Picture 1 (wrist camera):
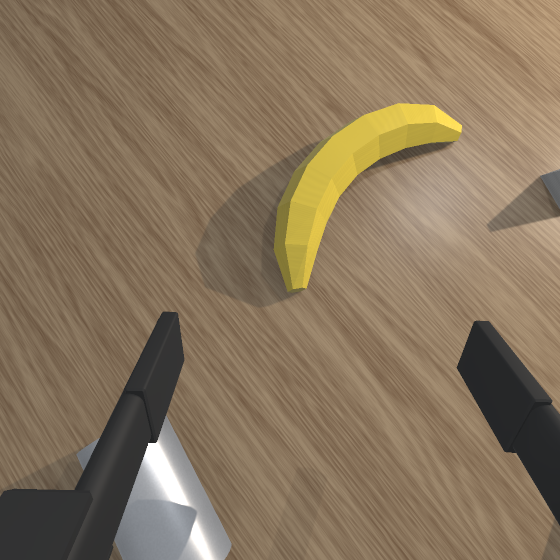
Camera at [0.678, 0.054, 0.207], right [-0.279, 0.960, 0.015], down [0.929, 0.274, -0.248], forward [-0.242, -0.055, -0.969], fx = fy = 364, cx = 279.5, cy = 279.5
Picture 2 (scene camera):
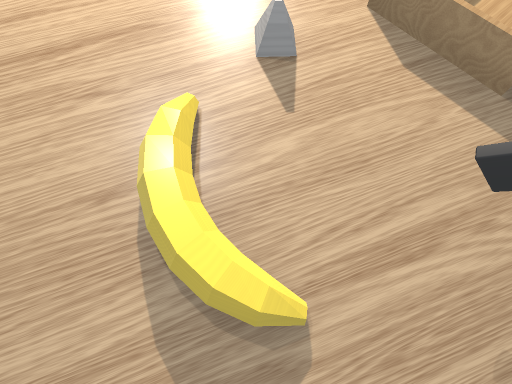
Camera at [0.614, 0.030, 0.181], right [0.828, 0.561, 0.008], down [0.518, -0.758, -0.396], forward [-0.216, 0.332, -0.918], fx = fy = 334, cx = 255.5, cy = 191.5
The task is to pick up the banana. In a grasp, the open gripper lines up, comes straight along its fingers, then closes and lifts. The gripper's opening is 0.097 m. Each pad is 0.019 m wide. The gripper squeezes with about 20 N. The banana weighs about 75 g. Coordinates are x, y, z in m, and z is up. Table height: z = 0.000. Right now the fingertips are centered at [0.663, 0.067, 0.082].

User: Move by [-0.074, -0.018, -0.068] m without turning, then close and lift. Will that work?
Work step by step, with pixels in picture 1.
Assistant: Open fingertips: [225, 215] and [393, 220]
Their height above the table: 0.013 m
Way in: clear.
The fingers overlap it by 0.020 m from their tips.
Width at the pads: 0.029 m
Once gripped, the pads press on it head-on.
Weight: about 75 g
Center of mass: [349, 169]
The pads can hold that.
Answer: Yes.

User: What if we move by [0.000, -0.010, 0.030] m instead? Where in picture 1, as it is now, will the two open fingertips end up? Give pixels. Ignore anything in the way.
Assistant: [118, 315] and [486, 326]

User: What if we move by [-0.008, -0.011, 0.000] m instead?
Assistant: [158, 306] and [436, 314]

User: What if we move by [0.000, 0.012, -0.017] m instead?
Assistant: [222, 350] and [473, 357]
